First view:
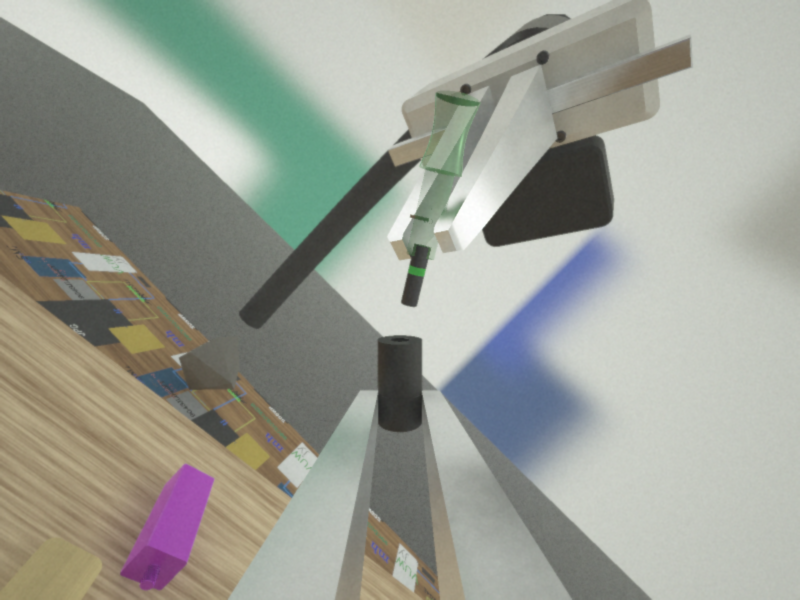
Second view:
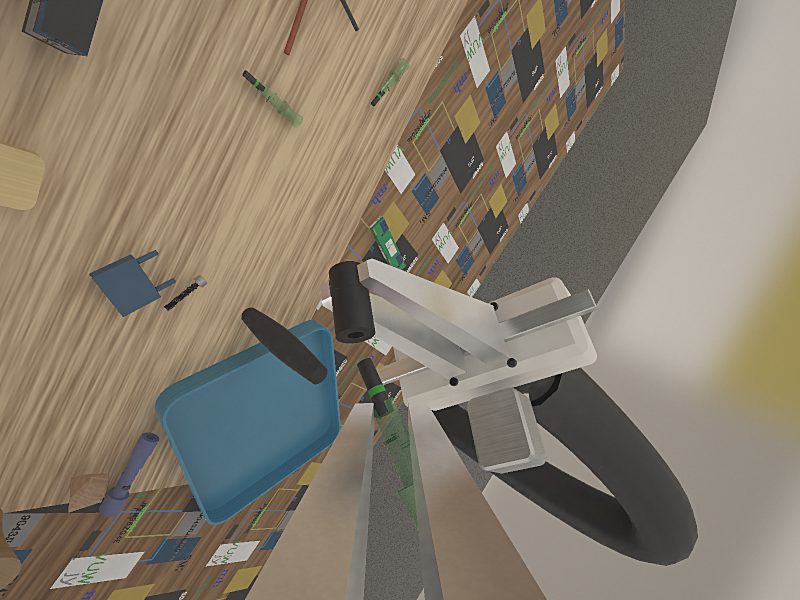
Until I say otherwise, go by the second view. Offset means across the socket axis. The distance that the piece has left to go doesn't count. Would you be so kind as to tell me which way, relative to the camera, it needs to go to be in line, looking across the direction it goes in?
Away from the camera
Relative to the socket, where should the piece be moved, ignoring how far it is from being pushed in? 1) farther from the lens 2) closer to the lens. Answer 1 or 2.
1
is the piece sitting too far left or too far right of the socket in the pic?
too far right
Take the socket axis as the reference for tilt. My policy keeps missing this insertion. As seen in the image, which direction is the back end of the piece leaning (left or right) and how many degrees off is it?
Right, 14.6 degrees
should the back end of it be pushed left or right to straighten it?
left
